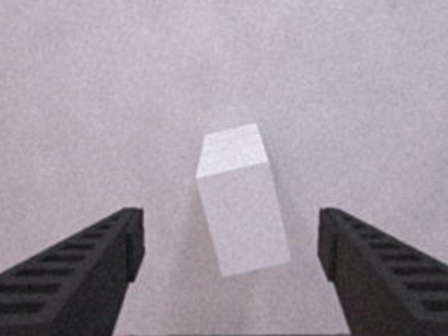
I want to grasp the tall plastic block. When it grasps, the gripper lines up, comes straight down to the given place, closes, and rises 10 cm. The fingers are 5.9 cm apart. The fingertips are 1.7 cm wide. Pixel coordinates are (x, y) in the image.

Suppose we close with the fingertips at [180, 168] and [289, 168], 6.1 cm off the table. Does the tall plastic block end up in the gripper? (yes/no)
yes
